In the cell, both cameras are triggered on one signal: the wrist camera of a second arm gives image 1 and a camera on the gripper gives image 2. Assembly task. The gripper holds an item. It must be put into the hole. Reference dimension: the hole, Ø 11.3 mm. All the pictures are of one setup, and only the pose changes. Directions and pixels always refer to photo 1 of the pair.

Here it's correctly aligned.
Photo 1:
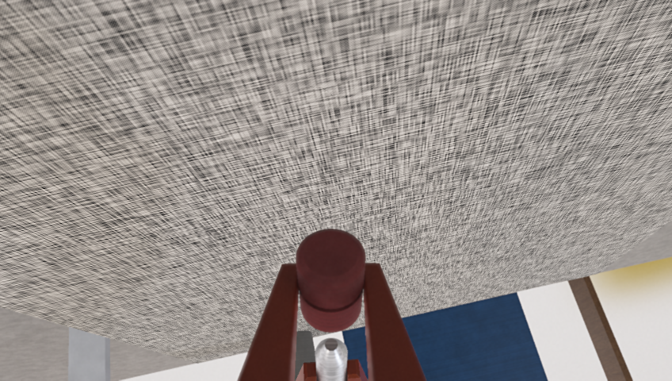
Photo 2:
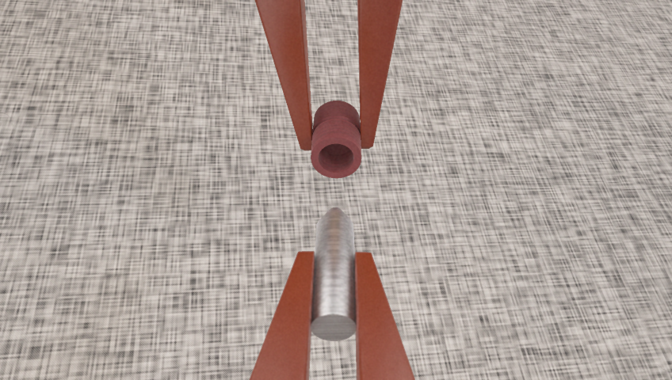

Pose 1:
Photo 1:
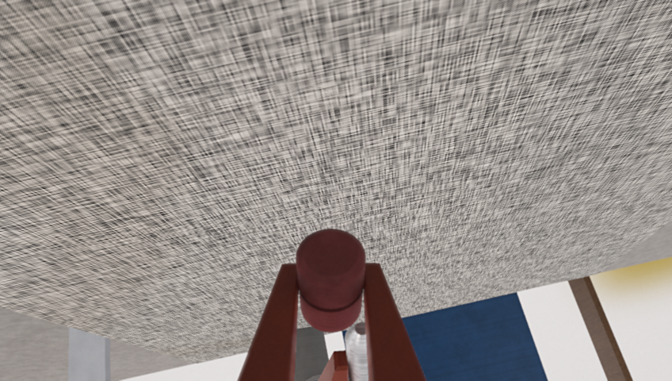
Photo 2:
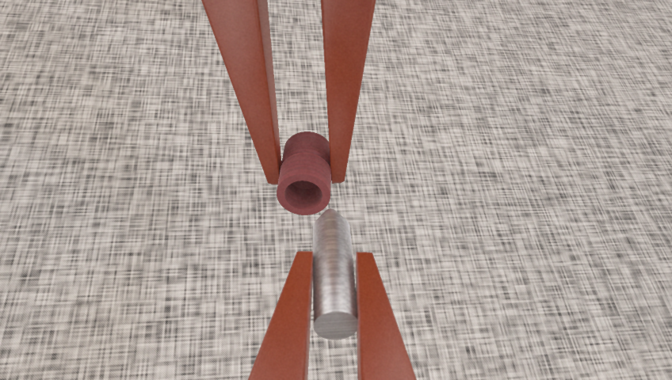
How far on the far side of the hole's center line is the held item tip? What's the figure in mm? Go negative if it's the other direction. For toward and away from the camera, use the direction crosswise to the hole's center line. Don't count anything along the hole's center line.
-1.4
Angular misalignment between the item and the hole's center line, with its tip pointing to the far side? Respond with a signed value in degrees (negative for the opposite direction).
+1
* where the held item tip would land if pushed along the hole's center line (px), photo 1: [363, 310]

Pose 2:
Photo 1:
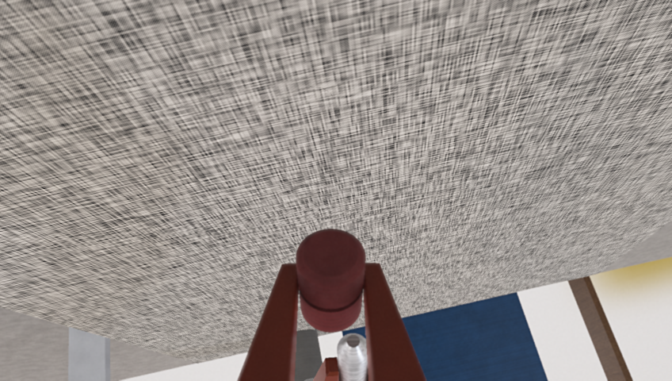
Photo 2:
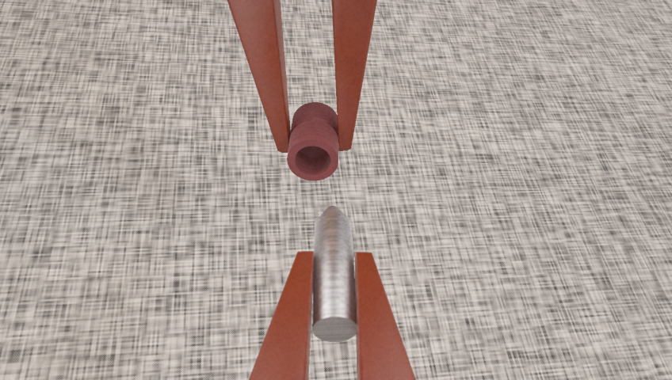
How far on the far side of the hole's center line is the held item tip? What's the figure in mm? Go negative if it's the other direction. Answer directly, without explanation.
+0.5
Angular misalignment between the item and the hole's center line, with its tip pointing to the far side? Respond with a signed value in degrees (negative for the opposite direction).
-2
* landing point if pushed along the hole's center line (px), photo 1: [355, 302]

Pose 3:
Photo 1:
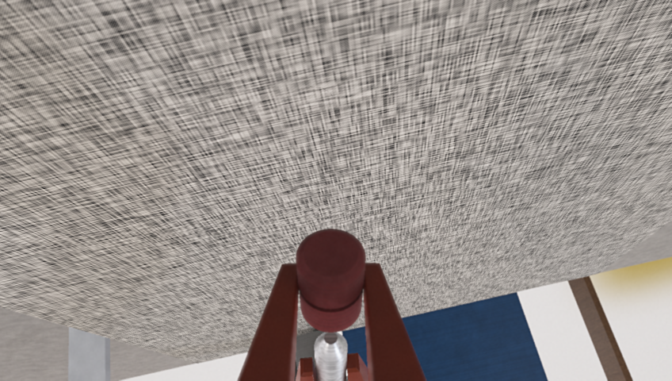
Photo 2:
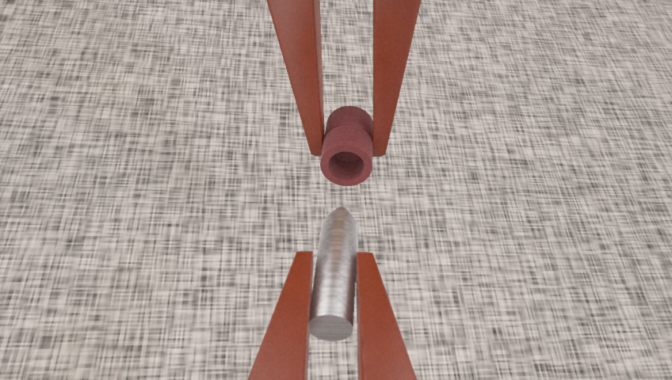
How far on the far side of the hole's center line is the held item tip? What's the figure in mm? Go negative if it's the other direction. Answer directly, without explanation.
0.0
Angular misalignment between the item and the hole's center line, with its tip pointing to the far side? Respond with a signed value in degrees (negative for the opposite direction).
0
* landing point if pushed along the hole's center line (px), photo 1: [330, 303]
